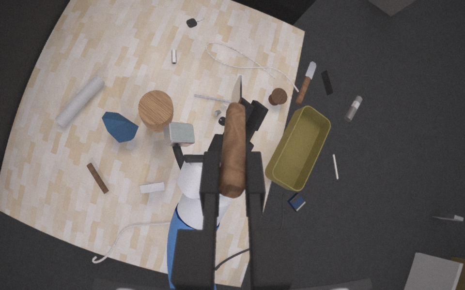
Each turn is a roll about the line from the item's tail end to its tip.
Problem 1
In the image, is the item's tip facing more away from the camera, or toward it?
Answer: Away
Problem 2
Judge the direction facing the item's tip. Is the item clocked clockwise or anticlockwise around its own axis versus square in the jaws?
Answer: Anticlockwise
